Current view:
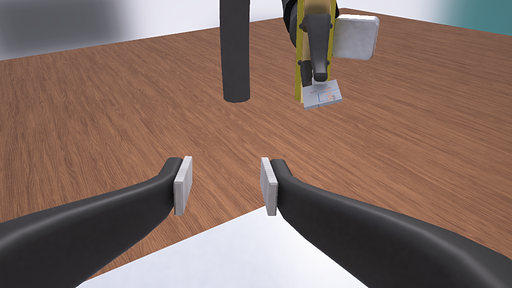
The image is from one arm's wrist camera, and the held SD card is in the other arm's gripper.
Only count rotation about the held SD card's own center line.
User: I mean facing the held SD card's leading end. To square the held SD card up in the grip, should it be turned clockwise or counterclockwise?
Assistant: Clockwise
